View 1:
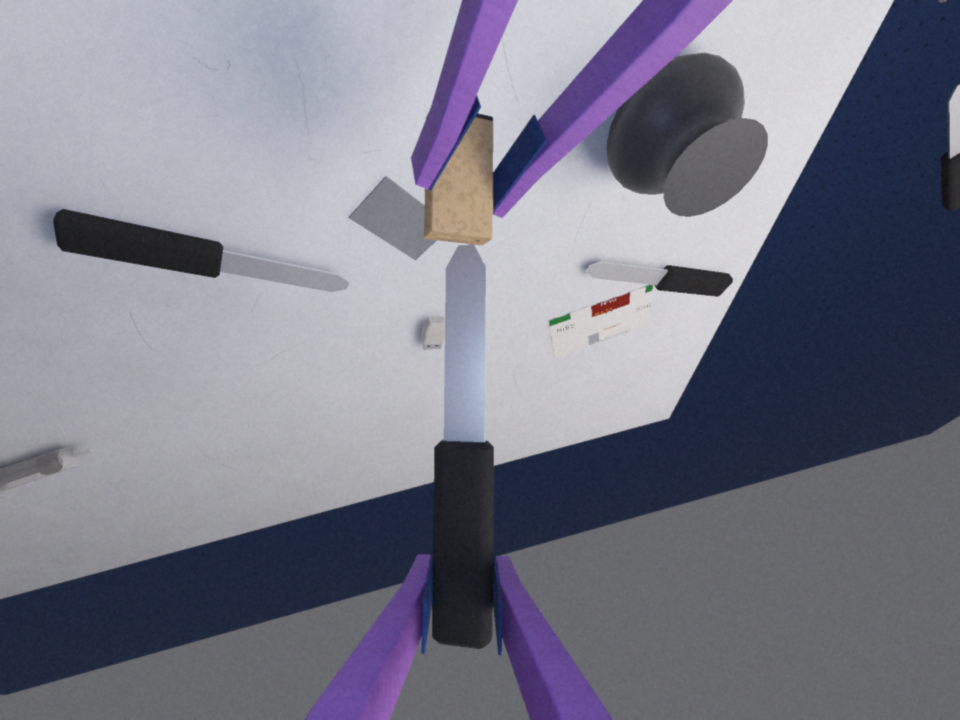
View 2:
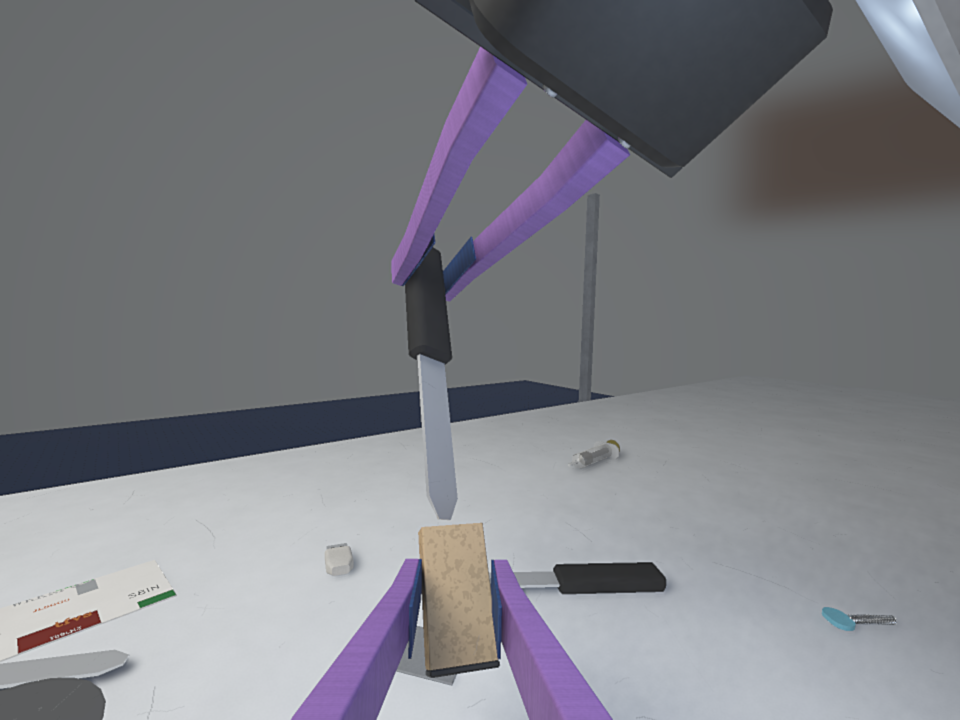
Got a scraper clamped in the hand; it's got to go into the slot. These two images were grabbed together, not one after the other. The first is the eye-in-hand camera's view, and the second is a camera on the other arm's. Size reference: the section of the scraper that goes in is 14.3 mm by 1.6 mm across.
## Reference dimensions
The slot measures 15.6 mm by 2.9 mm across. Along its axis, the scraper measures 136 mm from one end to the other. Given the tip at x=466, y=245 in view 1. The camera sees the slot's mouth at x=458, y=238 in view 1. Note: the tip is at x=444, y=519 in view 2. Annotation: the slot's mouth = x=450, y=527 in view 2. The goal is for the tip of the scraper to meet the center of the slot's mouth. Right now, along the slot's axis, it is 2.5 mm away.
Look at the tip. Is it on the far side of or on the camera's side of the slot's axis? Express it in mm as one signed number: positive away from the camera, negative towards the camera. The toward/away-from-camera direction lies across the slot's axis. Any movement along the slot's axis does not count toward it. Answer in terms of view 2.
-2.4
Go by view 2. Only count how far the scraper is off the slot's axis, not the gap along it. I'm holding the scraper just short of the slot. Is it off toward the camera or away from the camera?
It's off toward the camera.
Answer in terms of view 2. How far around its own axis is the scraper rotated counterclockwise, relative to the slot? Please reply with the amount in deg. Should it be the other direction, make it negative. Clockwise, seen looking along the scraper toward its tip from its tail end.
32
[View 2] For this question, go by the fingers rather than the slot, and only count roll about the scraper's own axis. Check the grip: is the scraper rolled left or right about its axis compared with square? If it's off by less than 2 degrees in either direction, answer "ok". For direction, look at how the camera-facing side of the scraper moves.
Right
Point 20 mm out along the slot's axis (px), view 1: x=457, y=295
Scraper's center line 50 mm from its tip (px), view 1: x=464, y=387
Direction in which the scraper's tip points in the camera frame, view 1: [0.01, -1.00, 0.04]
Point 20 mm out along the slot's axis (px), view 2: x=445, y=474
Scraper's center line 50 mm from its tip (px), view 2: x=434, y=397
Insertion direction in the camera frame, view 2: [0.11, 0.85, -0.51]
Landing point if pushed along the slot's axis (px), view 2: x=445, y=526
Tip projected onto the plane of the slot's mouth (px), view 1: x=466, y=237
